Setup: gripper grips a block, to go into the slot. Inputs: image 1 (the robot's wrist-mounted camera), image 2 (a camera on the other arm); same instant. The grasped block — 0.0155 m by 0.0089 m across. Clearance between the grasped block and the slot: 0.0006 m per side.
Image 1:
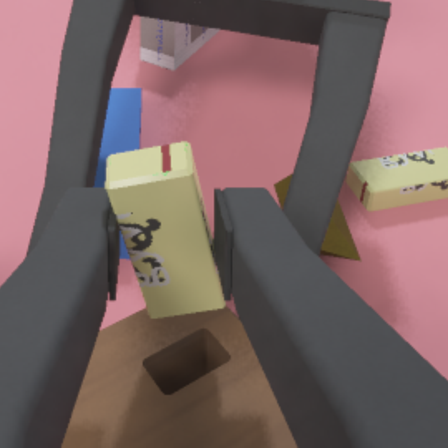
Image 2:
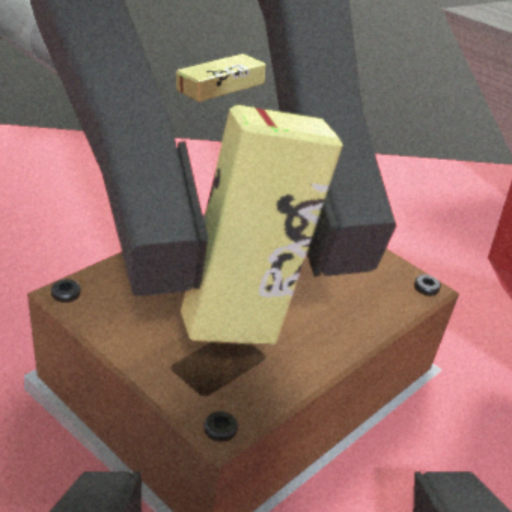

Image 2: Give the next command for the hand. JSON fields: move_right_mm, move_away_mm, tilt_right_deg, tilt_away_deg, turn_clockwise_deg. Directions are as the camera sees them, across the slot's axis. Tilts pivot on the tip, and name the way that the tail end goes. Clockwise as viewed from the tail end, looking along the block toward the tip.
{"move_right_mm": -0.9, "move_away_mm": 4.6, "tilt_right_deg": -8, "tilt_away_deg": -9, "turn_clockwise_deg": -31}

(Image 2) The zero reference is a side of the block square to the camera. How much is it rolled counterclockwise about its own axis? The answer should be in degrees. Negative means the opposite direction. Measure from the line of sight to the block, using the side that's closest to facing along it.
22.8
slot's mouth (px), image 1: (186, 359)
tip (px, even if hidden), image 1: (186, 297)
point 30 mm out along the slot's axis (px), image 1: (183, 247)
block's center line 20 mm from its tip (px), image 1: (167, 230)
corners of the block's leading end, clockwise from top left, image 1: (153, 288), (218, 278), (221, 307), (154, 317)
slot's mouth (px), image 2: (219, 362)
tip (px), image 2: (227, 330)
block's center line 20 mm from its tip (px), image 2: (257, 228)
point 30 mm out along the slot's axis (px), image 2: (234, 230)
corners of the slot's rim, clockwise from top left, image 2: (167, 367), (232, 329), (268, 357), (204, 399)
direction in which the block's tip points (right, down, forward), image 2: [-0.25, 0.82, 0.52]
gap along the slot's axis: 13 mm
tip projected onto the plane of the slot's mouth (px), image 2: (221, 380)
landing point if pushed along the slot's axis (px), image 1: (187, 341)

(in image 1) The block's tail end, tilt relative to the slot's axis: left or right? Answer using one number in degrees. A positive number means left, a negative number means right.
9.8

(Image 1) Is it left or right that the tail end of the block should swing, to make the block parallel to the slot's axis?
right
